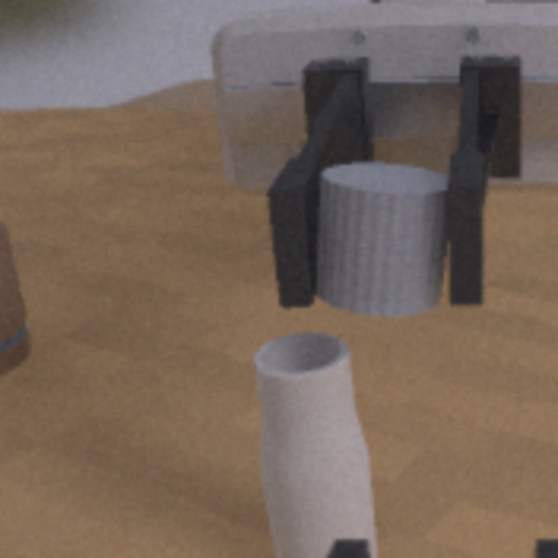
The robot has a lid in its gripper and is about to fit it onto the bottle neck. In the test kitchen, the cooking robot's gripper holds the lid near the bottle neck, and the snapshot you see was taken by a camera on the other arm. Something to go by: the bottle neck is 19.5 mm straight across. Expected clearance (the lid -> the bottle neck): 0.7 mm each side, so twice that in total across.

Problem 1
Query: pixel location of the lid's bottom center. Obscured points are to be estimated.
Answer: (378, 293)
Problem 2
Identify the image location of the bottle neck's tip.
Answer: (301, 353)
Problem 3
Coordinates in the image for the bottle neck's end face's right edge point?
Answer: (349, 348)
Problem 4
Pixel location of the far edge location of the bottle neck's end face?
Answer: (301, 331)
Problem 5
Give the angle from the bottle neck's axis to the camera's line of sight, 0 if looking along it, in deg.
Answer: 62.8
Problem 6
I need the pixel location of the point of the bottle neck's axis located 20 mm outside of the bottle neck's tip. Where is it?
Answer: (291, 260)
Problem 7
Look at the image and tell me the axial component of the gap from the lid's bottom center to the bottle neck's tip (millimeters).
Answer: 9.4
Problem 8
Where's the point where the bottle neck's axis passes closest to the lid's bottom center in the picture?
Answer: (296, 310)
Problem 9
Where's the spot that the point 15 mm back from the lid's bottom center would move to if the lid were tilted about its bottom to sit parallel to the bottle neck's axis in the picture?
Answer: (374, 223)
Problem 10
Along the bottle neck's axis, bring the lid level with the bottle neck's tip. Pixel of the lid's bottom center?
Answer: (380, 334)
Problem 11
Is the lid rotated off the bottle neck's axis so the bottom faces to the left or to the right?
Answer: left
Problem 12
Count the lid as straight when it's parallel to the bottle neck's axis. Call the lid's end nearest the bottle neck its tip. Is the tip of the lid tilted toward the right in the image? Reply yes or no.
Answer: no
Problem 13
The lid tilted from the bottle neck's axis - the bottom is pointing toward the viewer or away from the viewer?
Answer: toward
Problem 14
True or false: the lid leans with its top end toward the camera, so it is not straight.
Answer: False
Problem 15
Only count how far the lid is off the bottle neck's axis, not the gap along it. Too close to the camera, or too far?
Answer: Too far.
